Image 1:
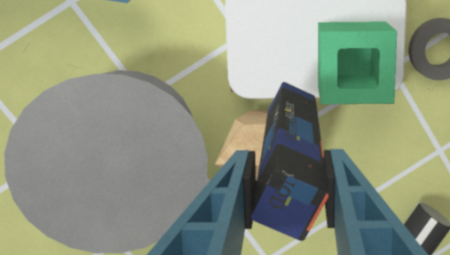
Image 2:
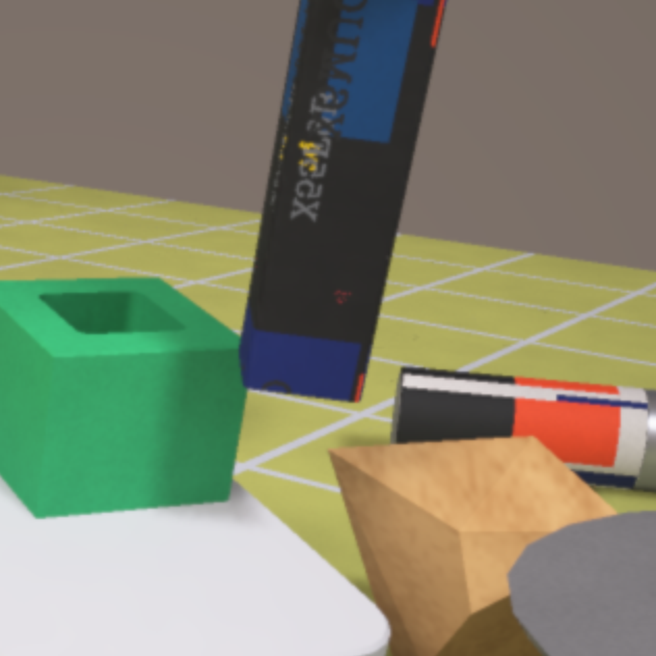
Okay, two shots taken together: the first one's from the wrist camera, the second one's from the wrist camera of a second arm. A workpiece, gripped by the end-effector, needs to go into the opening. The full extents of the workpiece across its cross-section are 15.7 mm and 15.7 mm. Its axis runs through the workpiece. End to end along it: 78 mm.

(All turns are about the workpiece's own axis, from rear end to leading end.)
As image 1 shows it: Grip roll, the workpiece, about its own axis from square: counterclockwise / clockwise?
clockwise
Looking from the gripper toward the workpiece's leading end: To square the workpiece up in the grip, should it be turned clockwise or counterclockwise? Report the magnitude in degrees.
counterclockwise, 26°
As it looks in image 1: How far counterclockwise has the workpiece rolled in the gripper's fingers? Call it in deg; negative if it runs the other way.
-26
